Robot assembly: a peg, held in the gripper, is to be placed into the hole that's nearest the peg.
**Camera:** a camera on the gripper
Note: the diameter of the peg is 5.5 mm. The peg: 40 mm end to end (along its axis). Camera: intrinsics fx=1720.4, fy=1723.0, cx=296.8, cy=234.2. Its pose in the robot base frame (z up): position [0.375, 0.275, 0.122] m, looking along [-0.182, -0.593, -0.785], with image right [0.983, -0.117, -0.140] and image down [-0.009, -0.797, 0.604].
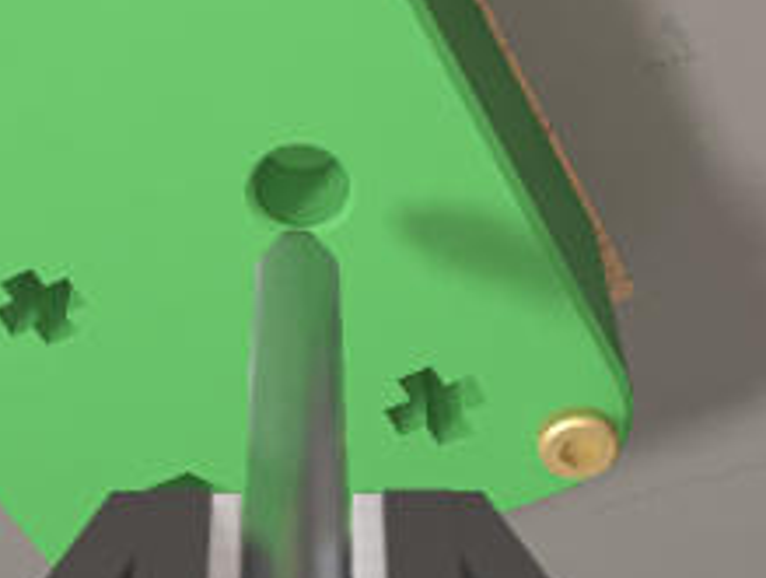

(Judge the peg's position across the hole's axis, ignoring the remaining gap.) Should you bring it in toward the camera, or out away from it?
Out away from it
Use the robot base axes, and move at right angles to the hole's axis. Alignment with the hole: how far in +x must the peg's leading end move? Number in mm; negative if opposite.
0
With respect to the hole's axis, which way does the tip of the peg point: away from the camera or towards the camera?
Away
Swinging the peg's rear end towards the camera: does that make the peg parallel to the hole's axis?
No
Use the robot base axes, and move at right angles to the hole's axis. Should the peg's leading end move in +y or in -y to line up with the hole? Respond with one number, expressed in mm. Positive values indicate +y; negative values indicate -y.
-1
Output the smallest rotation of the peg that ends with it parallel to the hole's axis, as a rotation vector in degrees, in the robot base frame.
[3, -1, 0]
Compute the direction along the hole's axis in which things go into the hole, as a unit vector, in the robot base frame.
[-0.13, -0.05, -0.99]
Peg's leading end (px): (297, 249)
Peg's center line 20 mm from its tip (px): (297, 433)
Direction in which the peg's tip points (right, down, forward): [0.00, -0.50, 0.86]
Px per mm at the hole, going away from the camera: 12.0
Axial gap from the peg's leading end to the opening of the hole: 9 mm
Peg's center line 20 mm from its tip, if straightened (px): (291, 450)
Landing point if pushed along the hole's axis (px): (299, 175)
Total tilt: 4°
